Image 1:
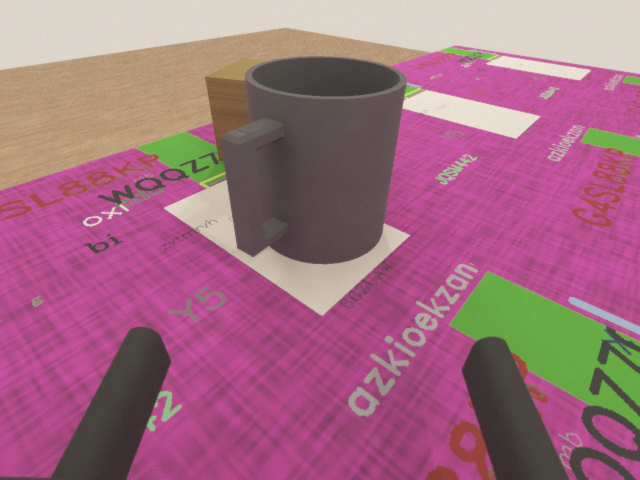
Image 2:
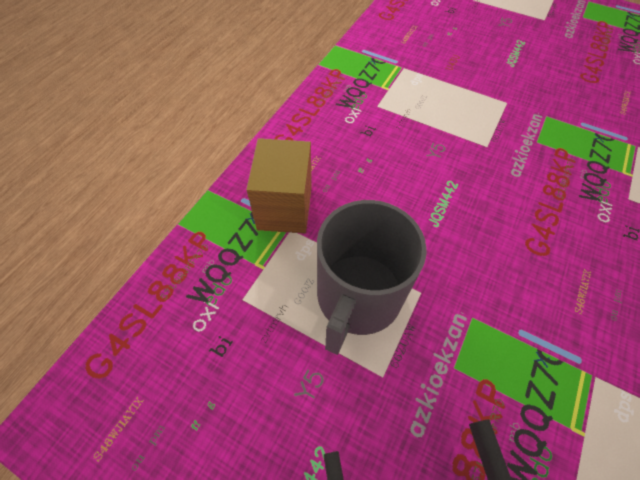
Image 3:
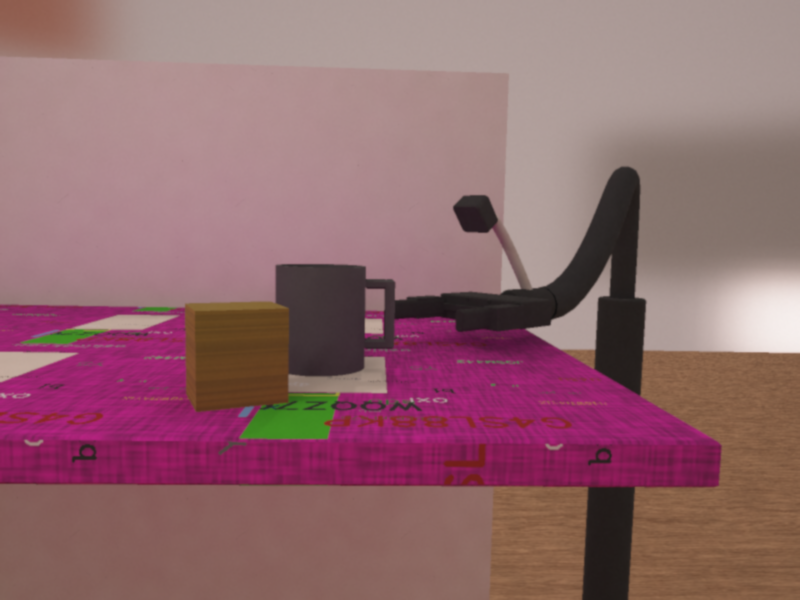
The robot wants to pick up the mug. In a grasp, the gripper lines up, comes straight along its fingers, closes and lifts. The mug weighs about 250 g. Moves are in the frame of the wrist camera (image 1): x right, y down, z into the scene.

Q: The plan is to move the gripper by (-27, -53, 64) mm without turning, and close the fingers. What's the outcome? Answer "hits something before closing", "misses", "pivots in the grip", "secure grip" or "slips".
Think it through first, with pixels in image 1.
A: Open fingertips: (167, 206) and (362, 211)
Their height above the table: 42 mm
Way in: clear.
The fingers overlap it by 12 mm from their tips.
Width at the pads: 14 mm
Once gripped, the pads press on it head-on.
Weight: about 250 g
Center of mass: (317, 173)
The pads can hold that.
Answer: secure grip

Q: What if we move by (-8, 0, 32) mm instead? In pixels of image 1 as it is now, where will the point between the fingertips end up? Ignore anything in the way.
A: (298, 328)

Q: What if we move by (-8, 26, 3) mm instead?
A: (293, 426)

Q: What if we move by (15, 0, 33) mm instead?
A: (353, 327)
